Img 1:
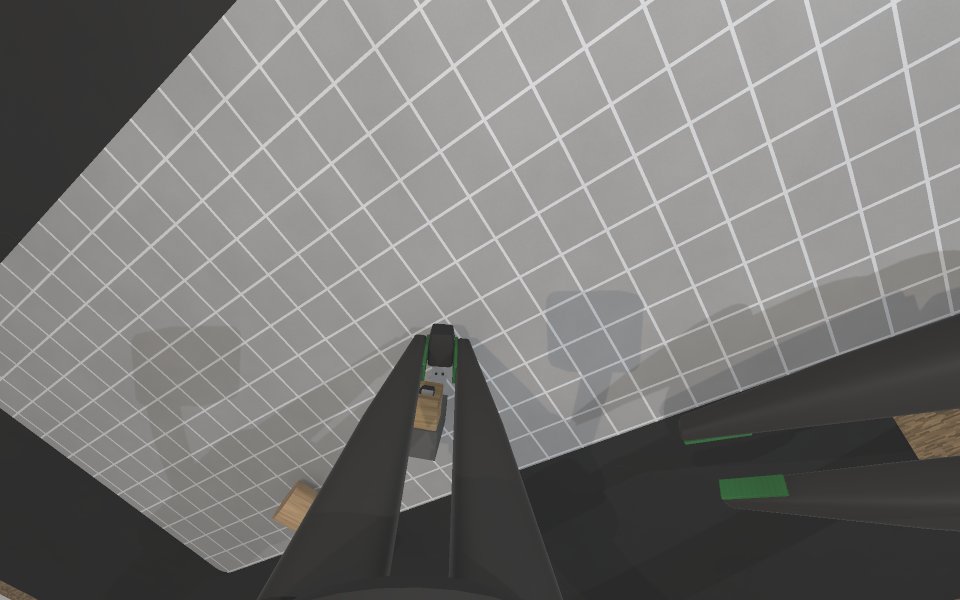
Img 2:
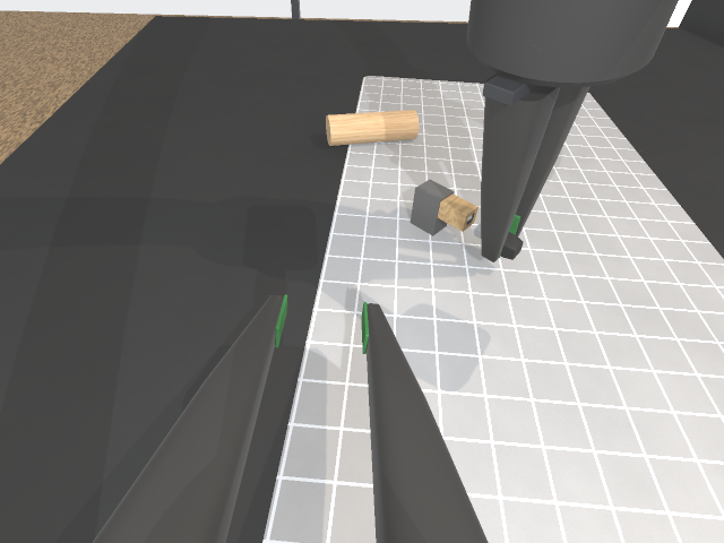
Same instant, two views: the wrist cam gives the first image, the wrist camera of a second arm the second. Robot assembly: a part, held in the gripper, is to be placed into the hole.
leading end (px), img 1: (439, 378)
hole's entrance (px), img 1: (427, 390)
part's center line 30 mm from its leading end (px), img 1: (442, 331)
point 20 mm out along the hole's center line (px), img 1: (429, 360)
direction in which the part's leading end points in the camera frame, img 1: [-0.10, 0.89, 0.45]
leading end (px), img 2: (476, 229)
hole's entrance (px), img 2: (470, 219)
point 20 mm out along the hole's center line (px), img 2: (495, 232)
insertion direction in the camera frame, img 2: [-0.72, -0.49, 0.48]
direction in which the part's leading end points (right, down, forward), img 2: [-0.73, -0.48, 0.48]
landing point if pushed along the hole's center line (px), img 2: (465, 223)
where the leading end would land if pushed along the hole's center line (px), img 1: (438, 391)

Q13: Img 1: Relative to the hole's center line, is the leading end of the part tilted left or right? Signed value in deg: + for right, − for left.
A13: 0.8

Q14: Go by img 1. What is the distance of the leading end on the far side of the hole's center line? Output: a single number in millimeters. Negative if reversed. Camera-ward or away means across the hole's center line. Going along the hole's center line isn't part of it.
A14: -0.7

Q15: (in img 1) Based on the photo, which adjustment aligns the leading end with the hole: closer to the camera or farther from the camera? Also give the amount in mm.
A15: farther, 0.7 mm

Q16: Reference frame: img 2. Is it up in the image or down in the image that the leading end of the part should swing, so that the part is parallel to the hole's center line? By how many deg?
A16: up, 0.9°

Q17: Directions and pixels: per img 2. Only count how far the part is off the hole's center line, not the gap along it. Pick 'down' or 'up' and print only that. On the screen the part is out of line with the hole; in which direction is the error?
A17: down
